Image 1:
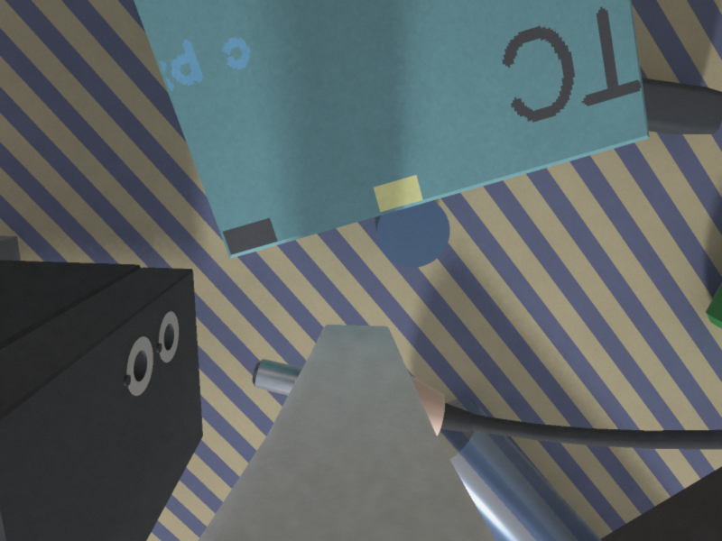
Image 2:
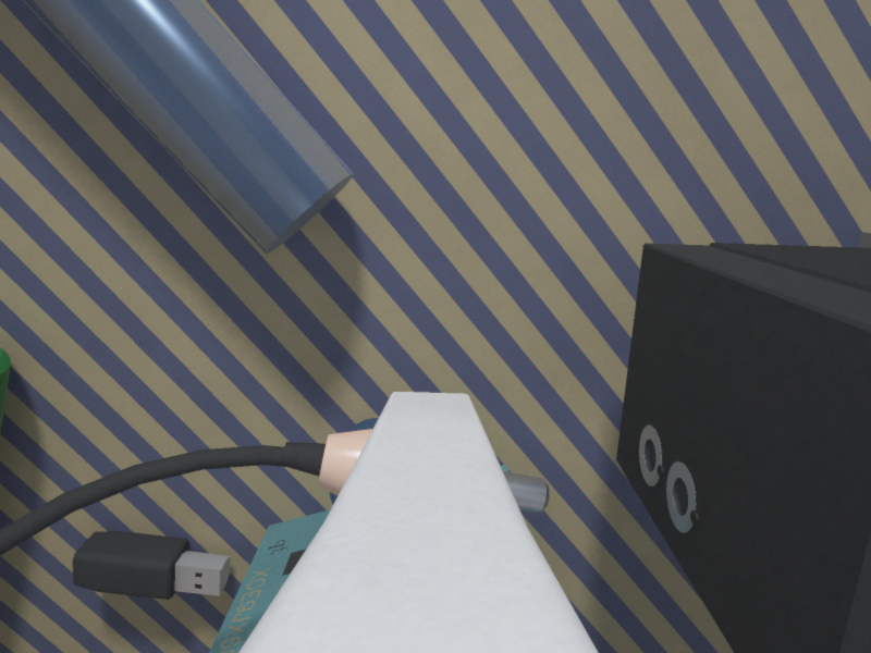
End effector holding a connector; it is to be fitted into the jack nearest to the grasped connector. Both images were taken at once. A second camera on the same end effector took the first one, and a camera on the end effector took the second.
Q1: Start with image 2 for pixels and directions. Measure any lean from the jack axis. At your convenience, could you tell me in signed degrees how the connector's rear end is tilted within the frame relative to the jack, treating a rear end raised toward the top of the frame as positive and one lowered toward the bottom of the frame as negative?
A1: +7°

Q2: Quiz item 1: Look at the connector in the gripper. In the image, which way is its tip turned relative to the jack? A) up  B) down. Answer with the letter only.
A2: B

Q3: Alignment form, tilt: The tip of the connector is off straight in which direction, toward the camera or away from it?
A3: The tip is off straight by 9° away from the camera.

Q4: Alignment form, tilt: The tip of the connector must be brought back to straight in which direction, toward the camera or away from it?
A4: The tip must be brought back 9° toward the camera.

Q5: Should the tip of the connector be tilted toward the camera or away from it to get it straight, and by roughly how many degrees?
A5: Toward the camera, 9°

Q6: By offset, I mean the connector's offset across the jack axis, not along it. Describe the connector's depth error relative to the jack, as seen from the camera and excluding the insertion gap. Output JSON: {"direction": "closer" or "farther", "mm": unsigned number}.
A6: {"direction": "closer", "mm": 0.9}
